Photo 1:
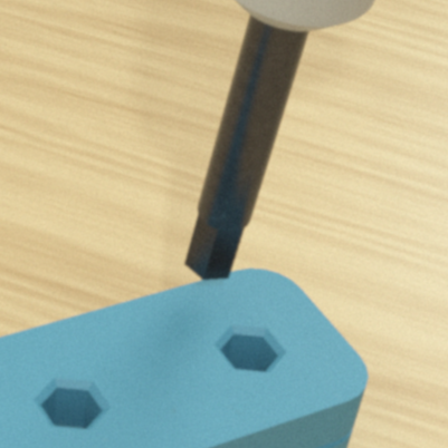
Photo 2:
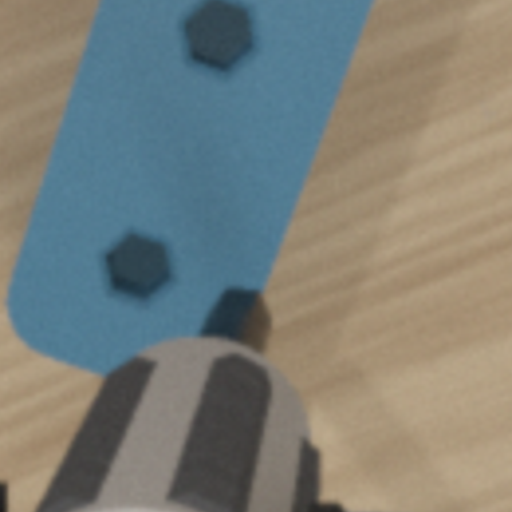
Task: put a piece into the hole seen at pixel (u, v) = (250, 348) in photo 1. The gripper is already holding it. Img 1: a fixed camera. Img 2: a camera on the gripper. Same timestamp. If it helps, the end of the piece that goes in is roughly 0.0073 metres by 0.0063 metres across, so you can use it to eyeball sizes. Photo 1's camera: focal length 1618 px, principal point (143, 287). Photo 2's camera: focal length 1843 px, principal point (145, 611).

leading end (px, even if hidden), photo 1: (208, 264)
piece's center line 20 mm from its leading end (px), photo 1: (240, 155)
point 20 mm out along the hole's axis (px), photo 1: (277, 232)
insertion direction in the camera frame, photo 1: [-0.12, 0.74, 0.66]
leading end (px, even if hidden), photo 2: (240, 315)
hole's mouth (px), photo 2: (138, 268)
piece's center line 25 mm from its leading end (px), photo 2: (222, 375)
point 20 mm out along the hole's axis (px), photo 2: (132, 315)
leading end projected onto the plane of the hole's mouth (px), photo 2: (239, 304)
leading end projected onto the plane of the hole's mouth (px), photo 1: (203, 290)

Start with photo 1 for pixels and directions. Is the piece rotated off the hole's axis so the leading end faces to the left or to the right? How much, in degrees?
left, 4 degrees

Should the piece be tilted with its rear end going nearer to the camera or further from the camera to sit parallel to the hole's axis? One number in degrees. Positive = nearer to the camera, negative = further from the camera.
-4

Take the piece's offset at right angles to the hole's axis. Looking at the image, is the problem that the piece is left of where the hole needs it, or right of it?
It's left of it.

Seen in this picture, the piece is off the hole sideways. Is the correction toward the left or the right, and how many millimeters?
Toward the right, 7.7 mm

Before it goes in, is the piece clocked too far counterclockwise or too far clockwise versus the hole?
counterclockwise

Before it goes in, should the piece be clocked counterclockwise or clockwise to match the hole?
clockwise

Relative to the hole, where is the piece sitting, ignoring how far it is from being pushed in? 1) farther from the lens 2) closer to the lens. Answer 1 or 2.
1

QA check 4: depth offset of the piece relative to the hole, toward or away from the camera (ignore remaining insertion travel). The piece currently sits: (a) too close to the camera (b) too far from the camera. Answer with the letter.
b
